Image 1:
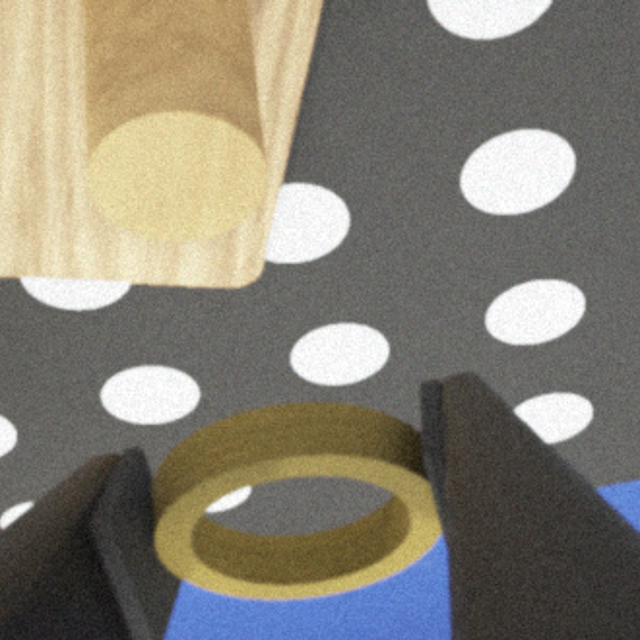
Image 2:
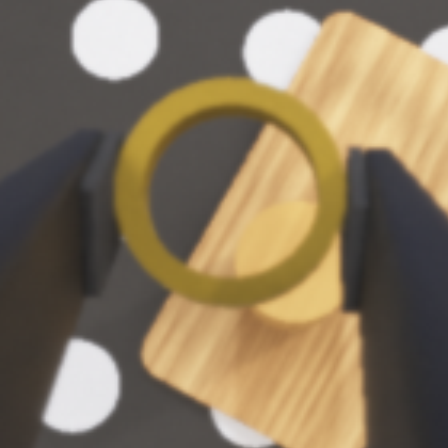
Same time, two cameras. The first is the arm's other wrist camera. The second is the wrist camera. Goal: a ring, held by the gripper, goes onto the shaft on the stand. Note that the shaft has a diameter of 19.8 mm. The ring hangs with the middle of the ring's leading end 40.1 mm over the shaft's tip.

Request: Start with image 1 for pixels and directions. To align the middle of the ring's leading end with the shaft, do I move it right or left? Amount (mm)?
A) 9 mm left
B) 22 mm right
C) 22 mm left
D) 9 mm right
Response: A
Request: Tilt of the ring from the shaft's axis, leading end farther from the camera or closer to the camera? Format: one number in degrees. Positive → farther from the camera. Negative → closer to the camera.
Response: 0
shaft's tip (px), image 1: (178, 180)
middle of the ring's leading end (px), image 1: (296, 482)
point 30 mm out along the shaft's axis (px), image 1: (193, 402)
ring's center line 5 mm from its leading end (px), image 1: (301, 527)
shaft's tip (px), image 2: (295, 261)
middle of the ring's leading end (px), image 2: (232, 198)
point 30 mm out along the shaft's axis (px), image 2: (300, 235)
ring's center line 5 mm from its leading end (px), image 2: (230, 190)
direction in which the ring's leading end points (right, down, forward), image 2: [-0.01, 0.15, 0.99]
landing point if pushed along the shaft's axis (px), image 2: (242, 241)
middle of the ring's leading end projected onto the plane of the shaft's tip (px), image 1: (262, 177)
